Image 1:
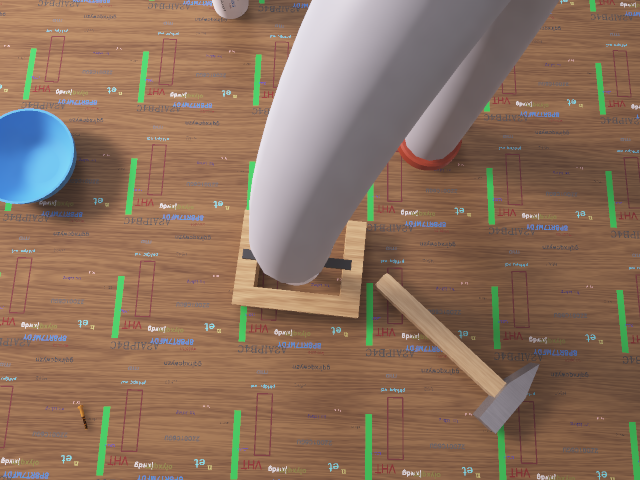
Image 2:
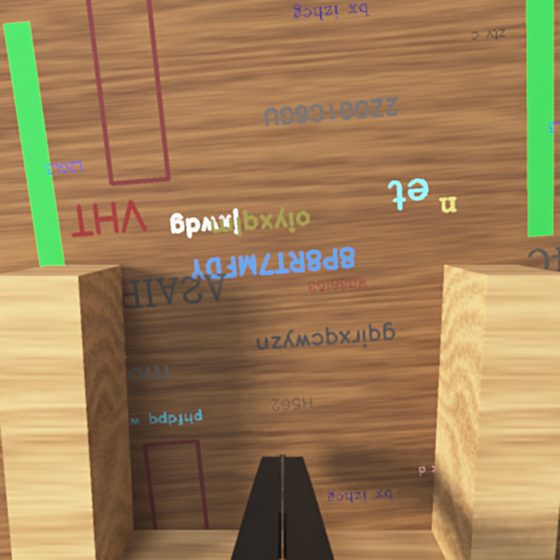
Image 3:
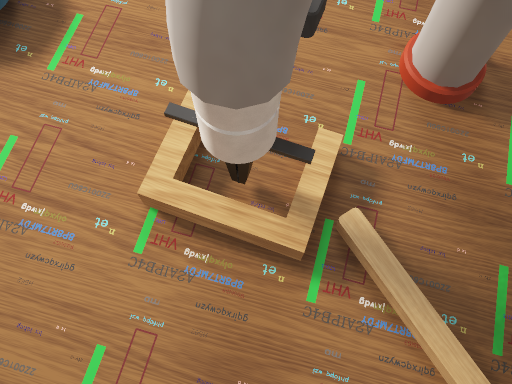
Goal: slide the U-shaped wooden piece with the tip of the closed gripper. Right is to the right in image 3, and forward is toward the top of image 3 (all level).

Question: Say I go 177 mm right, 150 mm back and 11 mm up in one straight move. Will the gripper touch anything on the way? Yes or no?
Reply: Yes
